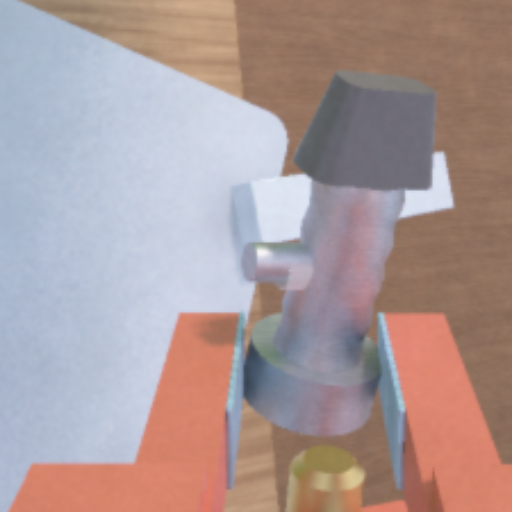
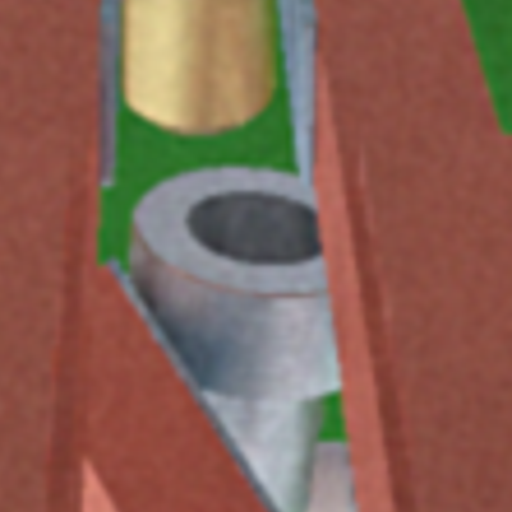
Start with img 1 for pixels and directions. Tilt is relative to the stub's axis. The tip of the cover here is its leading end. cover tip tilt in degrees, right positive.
-7
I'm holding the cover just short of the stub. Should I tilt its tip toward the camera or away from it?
Toward the camera.
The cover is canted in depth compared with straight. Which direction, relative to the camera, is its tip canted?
Away from the camera
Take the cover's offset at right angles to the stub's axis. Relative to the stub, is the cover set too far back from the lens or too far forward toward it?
Too far forward toward the lens, 1.9 mm.
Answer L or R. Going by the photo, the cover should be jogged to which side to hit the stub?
R
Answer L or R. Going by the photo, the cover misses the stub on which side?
L
